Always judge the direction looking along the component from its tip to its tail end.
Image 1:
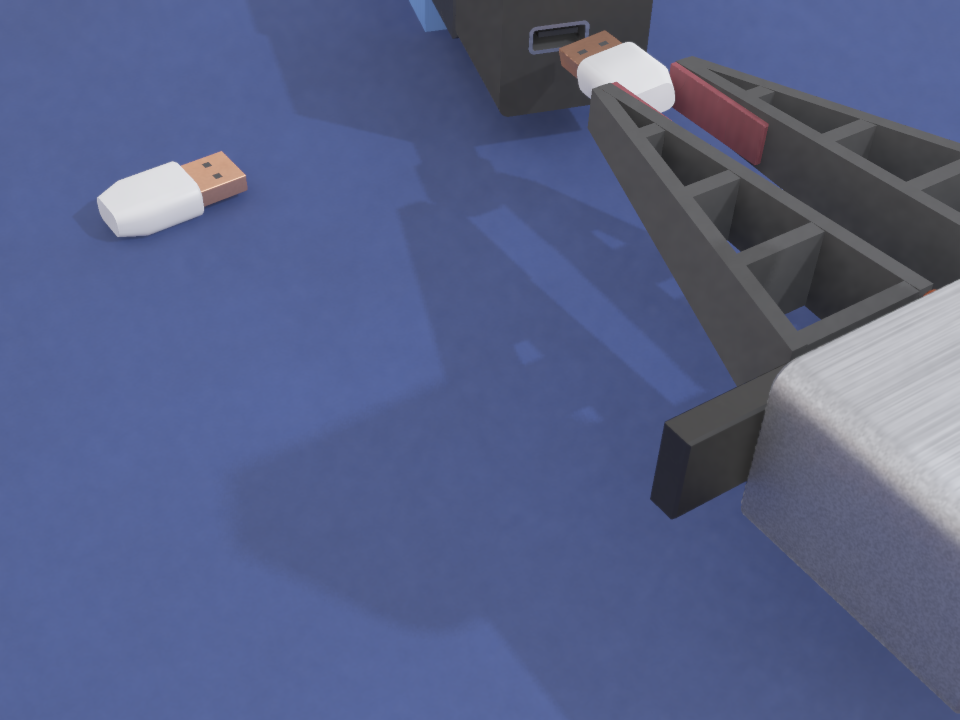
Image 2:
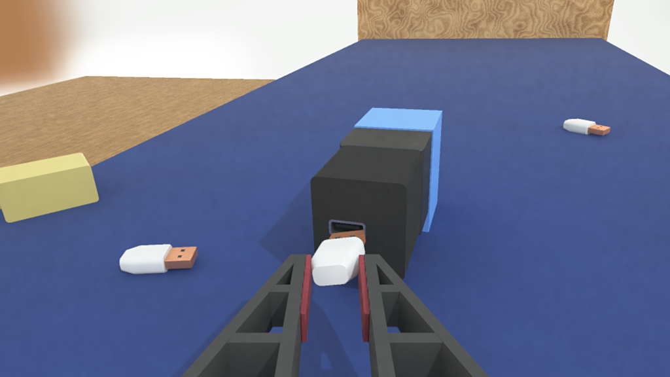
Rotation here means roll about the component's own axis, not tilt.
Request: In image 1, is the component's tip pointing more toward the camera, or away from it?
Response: away
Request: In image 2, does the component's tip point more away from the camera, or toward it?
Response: away
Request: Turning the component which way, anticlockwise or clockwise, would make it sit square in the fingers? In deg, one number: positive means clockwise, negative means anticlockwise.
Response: -11
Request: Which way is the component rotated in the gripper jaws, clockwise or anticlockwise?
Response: clockwise
